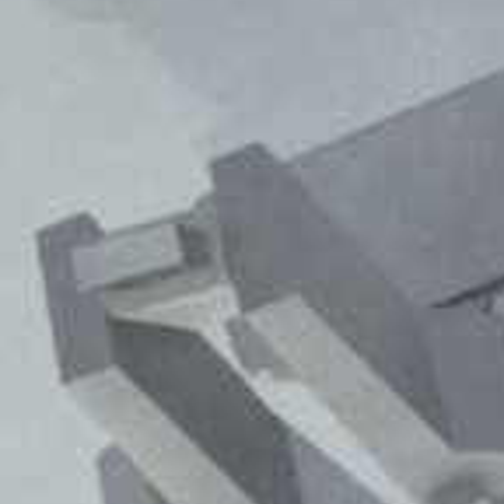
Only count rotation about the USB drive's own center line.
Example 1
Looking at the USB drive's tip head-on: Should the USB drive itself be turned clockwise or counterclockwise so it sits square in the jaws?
counterclockwise
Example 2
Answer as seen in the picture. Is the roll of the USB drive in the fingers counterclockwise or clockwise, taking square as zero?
clockwise
